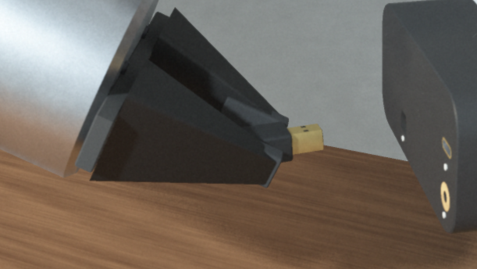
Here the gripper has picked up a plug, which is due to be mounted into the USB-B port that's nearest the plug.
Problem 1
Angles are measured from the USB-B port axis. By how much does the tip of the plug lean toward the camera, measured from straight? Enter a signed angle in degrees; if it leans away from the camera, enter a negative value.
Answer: -7°
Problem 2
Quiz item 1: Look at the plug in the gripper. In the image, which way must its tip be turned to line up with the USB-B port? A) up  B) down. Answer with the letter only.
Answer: B
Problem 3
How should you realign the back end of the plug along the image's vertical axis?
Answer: Tilt it up
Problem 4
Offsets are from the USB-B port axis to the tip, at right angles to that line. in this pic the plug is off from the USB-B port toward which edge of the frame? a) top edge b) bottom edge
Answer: b
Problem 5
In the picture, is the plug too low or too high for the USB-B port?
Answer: It's too low in the picture.
